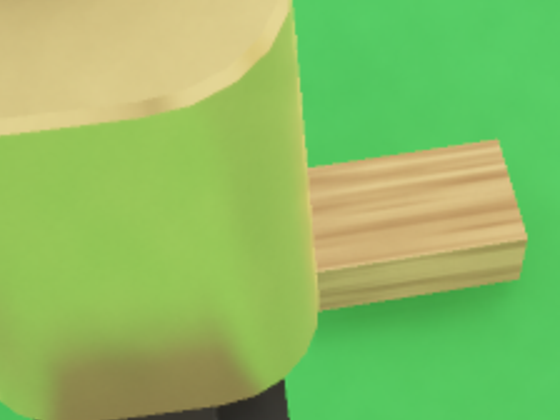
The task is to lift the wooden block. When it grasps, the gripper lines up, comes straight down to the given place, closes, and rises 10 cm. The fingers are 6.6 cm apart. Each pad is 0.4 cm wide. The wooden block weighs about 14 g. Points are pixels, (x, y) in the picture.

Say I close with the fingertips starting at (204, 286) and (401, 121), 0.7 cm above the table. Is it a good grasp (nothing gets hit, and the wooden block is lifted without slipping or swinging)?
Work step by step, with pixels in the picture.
Way in: clear.
The fingers overlap it by 0.9 cm from their tips.
They meet a corner or a slope.
That's too steep for friction to hold.
Answer: No.
